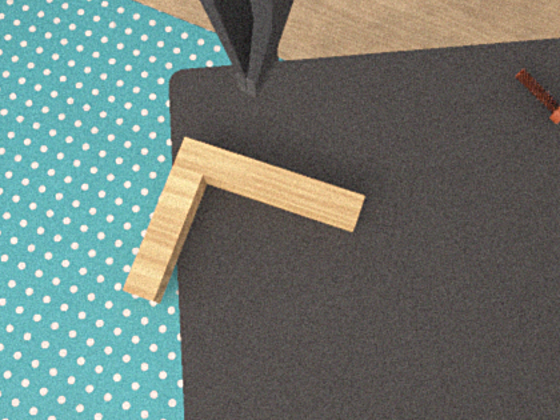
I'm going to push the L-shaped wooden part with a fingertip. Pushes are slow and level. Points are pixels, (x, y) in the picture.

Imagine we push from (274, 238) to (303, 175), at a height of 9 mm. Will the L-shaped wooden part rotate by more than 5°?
Yes.
